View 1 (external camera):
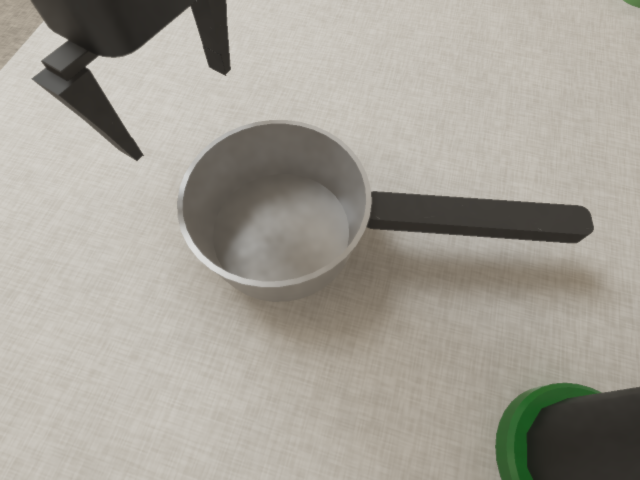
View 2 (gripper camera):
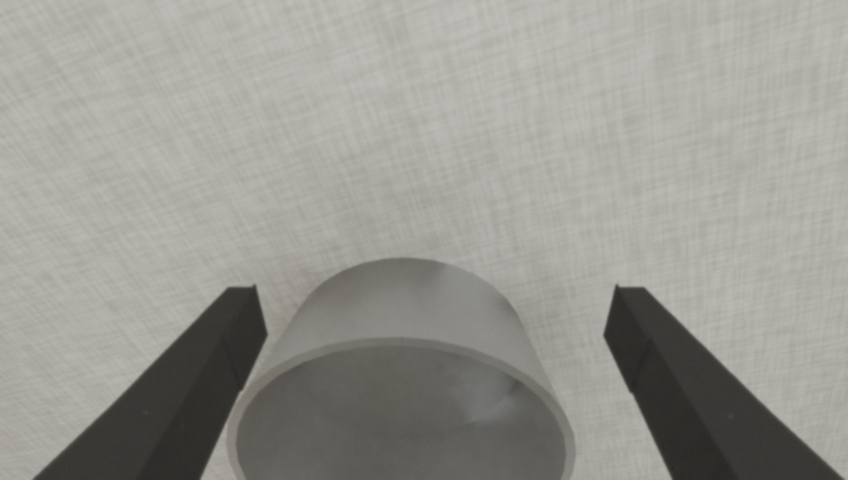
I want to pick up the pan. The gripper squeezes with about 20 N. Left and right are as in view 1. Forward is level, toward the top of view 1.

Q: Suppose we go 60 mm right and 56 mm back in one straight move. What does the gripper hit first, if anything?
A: Nothing
